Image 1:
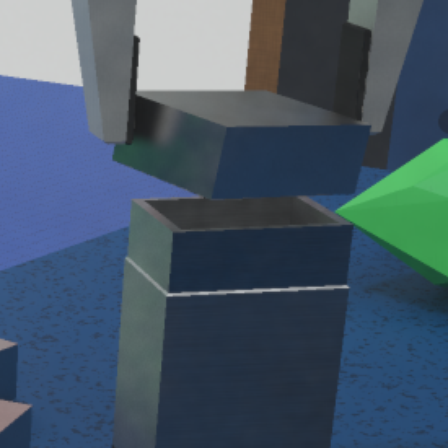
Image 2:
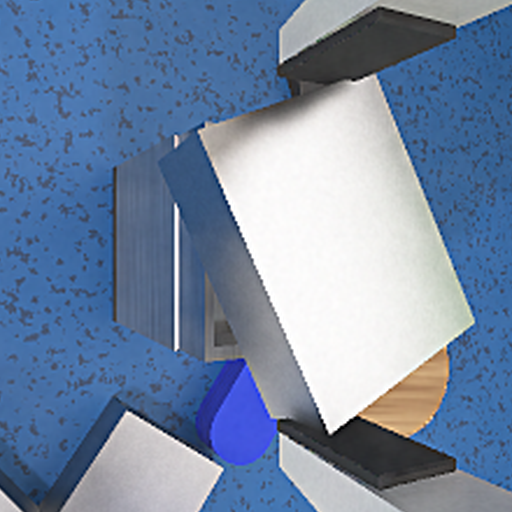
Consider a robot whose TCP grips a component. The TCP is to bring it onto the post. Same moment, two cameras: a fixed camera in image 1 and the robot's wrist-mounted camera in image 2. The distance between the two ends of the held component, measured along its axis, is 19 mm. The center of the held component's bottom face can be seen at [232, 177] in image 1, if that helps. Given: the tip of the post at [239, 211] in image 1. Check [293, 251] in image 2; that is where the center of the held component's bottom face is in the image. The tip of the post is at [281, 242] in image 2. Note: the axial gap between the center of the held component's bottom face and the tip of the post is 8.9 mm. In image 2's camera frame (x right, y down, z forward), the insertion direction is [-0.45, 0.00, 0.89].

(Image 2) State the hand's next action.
Tilt the component's back end 7° down in the image, pivoting on its leading end. Roll it 23° clockwise, as seen from its back end. Shift the component 2 mm up in the image and 2 mm away from the camera. Then push it straight on.
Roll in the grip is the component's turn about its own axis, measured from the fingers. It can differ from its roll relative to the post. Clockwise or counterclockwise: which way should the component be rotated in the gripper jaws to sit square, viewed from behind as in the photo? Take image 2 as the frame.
Clockwise
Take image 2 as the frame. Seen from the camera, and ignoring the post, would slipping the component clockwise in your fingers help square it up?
Yes
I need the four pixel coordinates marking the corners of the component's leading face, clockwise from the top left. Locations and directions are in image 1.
[111, 160], [251, 156], [354, 194], [210, 200]
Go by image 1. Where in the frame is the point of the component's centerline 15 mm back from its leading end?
[244, 122]
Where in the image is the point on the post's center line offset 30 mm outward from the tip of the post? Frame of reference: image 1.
[249, 99]
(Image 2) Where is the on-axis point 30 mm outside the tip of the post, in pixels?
[370, 240]
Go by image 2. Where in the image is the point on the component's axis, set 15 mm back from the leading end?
[339, 241]
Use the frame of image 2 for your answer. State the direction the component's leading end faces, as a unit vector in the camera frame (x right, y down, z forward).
[-0.48, 0.12, 0.87]
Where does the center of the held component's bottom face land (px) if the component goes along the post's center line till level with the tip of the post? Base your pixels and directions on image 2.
[272, 251]
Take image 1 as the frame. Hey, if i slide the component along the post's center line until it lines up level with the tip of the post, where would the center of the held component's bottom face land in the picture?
[229, 209]
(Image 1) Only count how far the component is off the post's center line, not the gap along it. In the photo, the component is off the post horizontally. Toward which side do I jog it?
The right side
